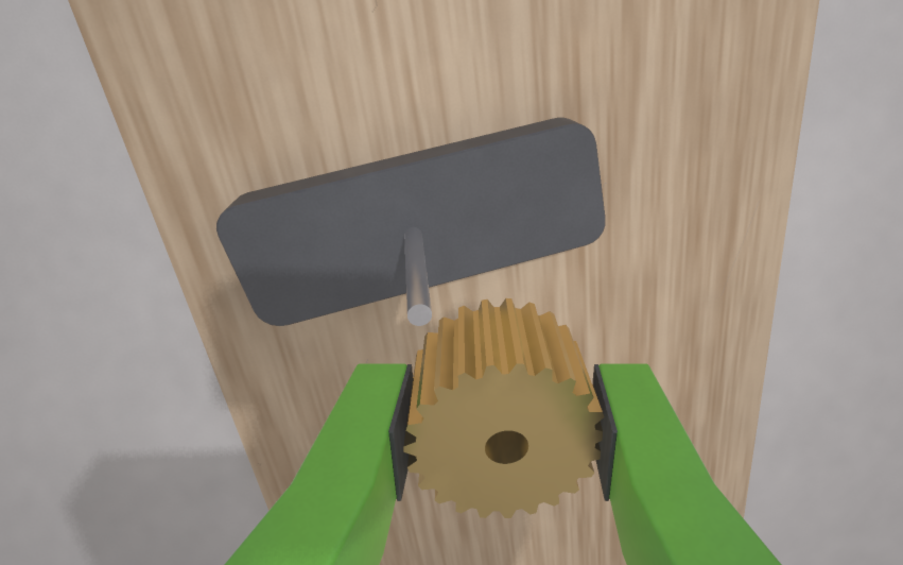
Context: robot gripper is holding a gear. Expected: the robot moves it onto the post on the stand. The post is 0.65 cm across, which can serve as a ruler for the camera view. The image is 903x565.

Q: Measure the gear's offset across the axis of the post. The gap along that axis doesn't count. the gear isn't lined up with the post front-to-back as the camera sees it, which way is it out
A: forward, toward the camera

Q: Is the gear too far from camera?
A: No

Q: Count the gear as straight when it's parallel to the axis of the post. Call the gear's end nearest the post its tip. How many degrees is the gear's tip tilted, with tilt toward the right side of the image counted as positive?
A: 7°

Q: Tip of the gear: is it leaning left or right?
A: Right.

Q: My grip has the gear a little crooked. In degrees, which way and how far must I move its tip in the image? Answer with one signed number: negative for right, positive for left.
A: 7°

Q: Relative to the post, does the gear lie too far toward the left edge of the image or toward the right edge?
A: It lies too far toward the right edge.
